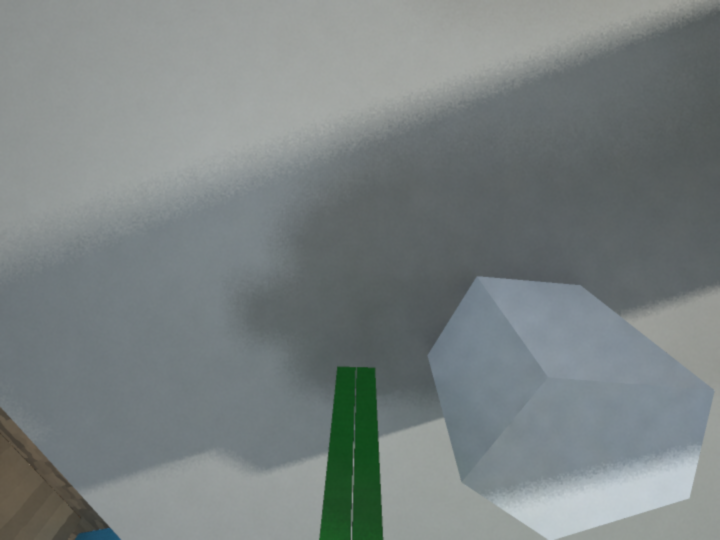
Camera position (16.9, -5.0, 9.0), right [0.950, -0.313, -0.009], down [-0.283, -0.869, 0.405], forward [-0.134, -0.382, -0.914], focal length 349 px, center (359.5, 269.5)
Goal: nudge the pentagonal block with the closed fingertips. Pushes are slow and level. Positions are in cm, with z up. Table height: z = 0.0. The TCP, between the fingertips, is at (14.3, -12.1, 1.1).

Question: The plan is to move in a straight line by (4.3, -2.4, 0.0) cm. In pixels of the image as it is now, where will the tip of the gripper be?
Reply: (516, 421)

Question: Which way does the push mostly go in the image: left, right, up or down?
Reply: right

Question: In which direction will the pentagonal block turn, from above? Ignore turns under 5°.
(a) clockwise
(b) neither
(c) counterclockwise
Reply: c
